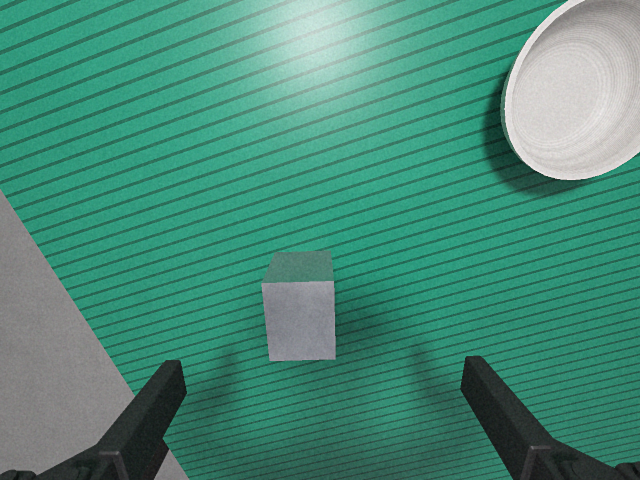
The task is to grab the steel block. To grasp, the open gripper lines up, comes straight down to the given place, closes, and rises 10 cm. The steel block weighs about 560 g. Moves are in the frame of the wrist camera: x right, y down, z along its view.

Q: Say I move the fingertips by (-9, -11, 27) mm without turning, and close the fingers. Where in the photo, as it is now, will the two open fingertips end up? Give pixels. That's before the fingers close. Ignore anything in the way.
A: (191, 327) and (414, 323)

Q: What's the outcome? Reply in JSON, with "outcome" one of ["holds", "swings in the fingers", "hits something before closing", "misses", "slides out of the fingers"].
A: {"outcome": "misses"}

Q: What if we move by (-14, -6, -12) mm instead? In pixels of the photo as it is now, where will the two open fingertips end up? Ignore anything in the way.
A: (128, 374) and (440, 370)
